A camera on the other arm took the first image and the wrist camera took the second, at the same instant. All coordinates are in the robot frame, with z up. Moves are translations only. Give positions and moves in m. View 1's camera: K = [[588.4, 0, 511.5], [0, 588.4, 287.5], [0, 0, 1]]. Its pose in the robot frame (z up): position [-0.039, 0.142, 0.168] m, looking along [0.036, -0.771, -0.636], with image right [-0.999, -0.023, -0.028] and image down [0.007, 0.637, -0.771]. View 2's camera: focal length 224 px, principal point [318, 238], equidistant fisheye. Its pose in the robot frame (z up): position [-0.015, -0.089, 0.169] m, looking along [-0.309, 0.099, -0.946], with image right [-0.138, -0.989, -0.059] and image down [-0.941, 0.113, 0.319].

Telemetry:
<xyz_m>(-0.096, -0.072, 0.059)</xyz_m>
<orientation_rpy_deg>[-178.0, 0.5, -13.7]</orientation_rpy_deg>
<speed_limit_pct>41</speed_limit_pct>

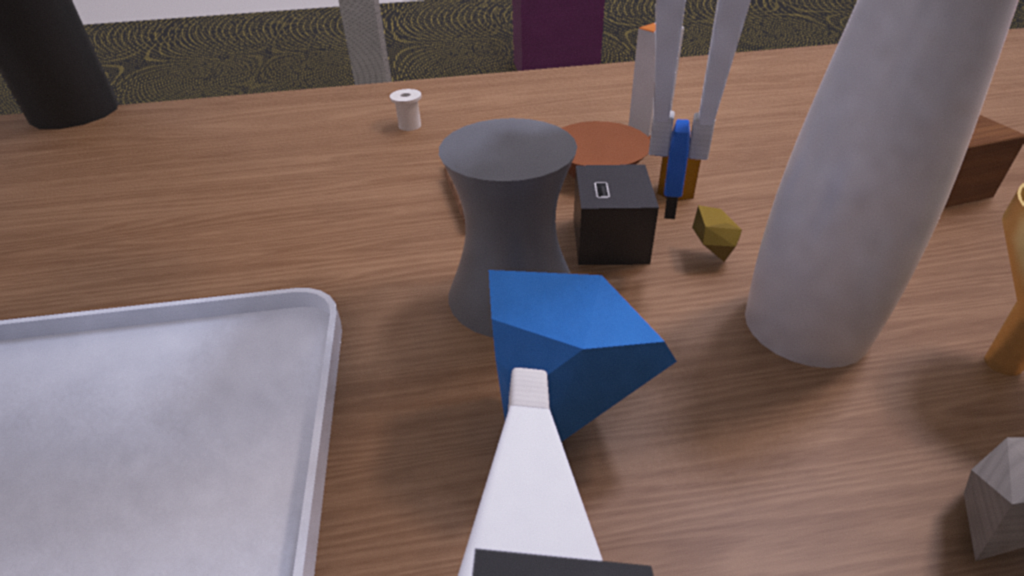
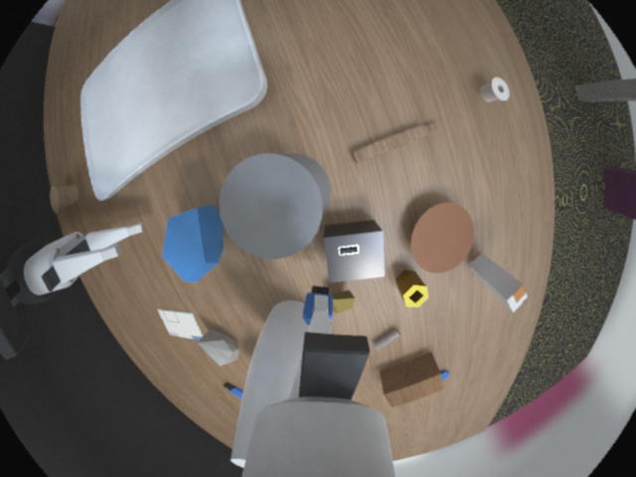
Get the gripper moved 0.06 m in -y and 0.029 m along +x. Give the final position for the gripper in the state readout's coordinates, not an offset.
(-0.067, -0.132, 0.059)
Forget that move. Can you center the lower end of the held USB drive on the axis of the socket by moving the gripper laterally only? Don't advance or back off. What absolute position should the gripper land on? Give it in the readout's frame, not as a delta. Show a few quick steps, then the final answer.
Now at (-0.096, -0.072, 0.059)
Move by (0.026, -0.022, 0.000)
x: -0.096 + 0.026 = -0.070
y: -0.072 - 0.022 = -0.094
z: 0.059 + 0.000 = 0.059
Answer: (-0.070, -0.094, 0.059)
